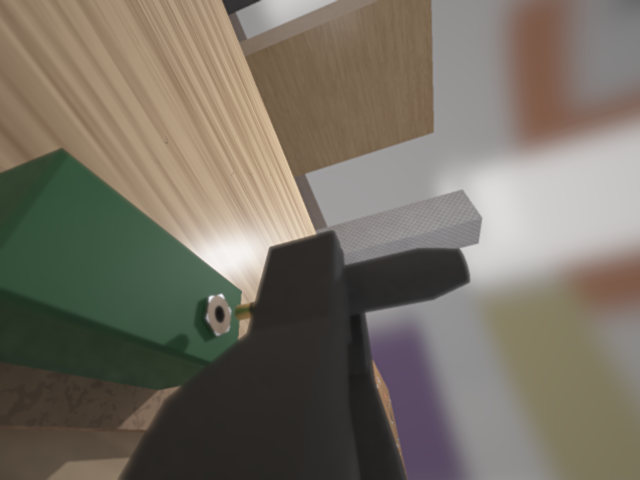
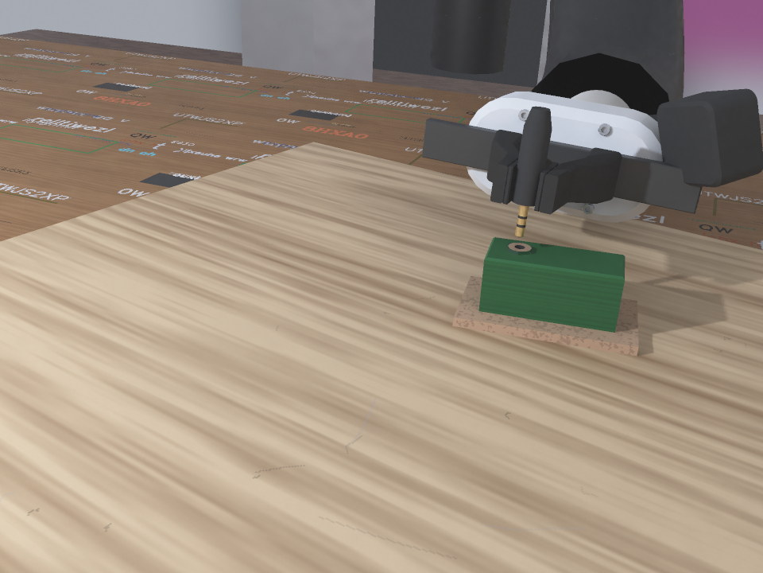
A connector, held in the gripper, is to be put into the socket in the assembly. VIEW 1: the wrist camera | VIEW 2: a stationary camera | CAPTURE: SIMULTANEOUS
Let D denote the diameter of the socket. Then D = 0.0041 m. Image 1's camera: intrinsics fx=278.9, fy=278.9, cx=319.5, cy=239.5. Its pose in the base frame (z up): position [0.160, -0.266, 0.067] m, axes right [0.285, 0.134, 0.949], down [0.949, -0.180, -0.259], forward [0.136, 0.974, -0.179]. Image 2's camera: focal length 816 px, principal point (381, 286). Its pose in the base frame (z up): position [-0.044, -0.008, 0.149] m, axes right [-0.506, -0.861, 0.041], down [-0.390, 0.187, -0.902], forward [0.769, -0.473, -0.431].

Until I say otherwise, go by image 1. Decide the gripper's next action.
Swing the connector's back end 3° away from the camera, pivoting on its leading end. Move the connector 1 mm up in the image. Then slide it straight in.
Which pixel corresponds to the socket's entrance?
(219, 314)
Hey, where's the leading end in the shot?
(237, 313)
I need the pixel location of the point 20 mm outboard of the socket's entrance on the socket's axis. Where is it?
(299, 295)
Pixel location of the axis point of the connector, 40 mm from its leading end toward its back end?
(411, 276)
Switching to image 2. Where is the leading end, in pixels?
(519, 236)
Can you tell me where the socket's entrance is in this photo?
(519, 247)
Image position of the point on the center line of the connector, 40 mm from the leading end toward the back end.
(536, 134)
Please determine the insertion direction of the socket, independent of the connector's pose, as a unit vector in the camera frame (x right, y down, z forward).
[-0.04, 0.90, 0.43]
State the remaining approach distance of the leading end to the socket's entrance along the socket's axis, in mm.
4 mm
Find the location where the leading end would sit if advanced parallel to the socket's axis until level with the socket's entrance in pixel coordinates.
(517, 246)
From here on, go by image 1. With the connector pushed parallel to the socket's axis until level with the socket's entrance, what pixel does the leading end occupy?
(221, 317)
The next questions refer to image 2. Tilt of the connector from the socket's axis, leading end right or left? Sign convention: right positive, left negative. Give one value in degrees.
-3
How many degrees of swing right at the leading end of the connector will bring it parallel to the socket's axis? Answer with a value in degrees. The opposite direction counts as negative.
3
